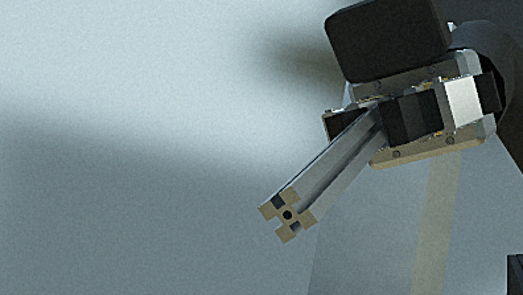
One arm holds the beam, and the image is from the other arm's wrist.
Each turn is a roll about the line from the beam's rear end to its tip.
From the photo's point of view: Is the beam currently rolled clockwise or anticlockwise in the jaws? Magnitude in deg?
Anticlockwise, 17.7 deg
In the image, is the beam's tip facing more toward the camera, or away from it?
Toward
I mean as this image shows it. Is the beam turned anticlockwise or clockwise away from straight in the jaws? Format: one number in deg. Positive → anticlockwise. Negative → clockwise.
17.7
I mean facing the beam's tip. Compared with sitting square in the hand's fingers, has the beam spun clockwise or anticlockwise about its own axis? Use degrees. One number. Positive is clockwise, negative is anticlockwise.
-17.7
